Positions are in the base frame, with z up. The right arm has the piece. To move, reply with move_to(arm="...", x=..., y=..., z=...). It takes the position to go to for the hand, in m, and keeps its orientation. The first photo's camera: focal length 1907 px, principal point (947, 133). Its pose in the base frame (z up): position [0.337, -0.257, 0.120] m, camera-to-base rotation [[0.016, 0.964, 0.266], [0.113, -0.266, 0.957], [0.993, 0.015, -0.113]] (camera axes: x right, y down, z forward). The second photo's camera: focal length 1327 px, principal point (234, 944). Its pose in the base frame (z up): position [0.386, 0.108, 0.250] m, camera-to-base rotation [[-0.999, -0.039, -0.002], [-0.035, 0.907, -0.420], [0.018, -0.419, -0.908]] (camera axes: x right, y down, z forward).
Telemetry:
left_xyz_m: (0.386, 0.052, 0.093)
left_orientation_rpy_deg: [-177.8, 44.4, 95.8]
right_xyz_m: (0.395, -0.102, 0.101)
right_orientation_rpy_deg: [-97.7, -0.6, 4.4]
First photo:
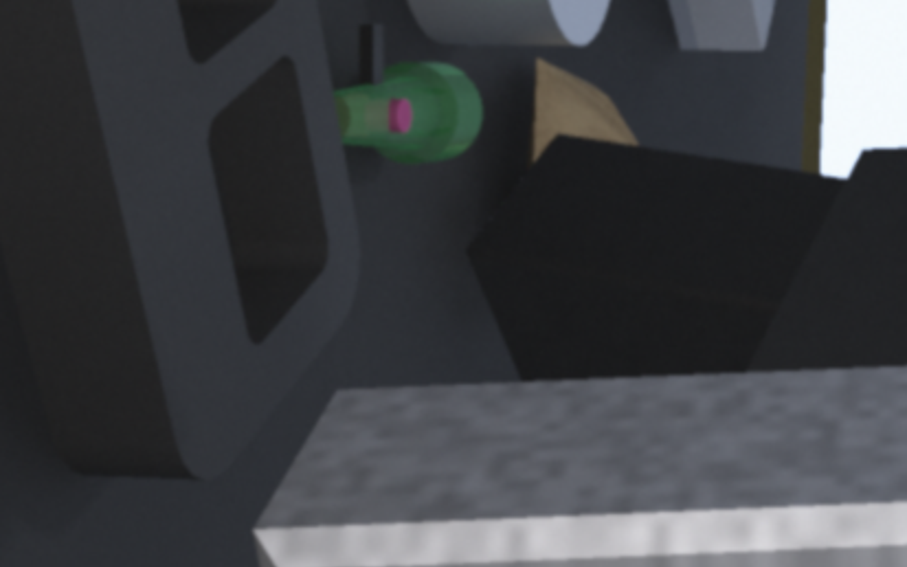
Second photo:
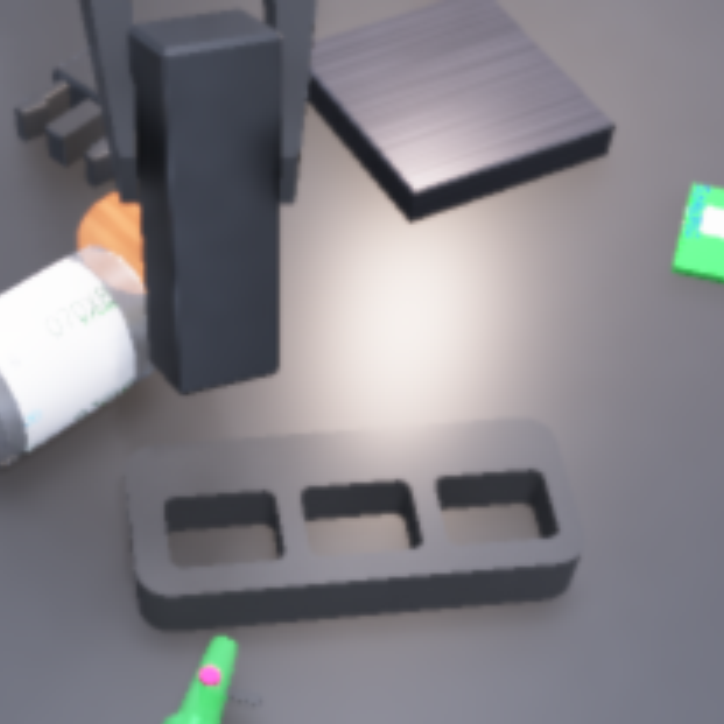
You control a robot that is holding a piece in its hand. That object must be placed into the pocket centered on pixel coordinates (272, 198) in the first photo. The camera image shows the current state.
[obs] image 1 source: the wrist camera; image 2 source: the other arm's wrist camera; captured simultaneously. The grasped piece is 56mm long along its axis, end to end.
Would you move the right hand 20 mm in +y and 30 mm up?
move_to(arm="right", x=0.395, y=-0.082, z=0.131)
